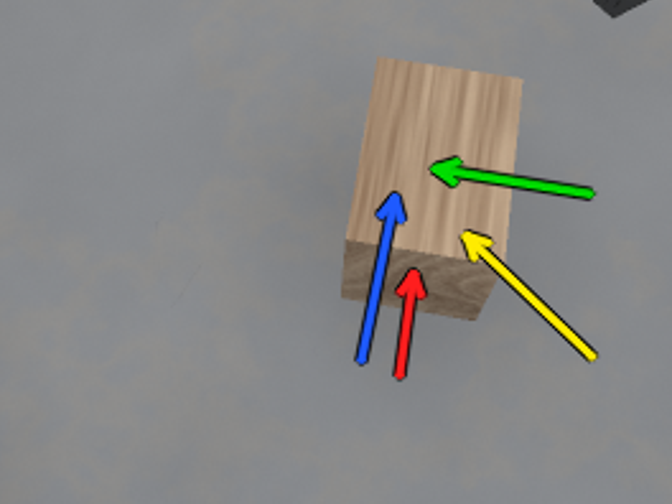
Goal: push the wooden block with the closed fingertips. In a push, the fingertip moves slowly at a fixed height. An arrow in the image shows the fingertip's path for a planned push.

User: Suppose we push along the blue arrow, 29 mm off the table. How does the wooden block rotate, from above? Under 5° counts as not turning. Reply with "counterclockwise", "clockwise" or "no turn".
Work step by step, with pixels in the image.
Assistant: The push goes from (361, 360) to (395, 197).
In the image, it goes mostly up.
The center of mass is at (427, 192). Projected to the push's height, it's at (431, 179).
The push's line passes left of the center of mass.
Pushing up, left of the center of mass, turns it clockwise.
Answer: clockwise
